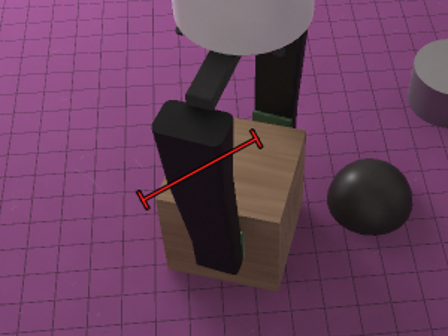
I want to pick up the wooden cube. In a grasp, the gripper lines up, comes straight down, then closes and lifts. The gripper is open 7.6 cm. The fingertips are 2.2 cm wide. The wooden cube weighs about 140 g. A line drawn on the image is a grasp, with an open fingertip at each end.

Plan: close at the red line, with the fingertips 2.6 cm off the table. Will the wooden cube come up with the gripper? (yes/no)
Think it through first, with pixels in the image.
Open fingertips: [143, 200] and [256, 138]
Way in: clear.
The fingers overlap it by 3.6 cm from their tips.
They meet a corner or a slope.
That's too steep for friction to hold.
Answer: no
